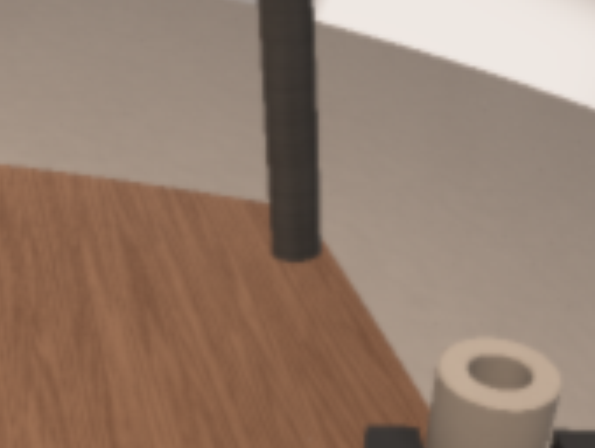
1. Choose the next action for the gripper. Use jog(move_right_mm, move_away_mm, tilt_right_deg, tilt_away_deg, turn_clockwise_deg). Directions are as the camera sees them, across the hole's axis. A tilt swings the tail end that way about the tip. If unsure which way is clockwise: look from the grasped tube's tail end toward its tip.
jog(30.0, -14.5, 4, 0, 0)
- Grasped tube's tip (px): [296, 251]
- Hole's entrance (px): [500, 370]
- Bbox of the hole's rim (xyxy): [468, 352, 532, 389]
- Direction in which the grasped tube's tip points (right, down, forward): [0.05, 0.82, 0.57]
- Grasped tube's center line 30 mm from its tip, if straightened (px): [303, 49]
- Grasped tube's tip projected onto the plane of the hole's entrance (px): [294, 294]
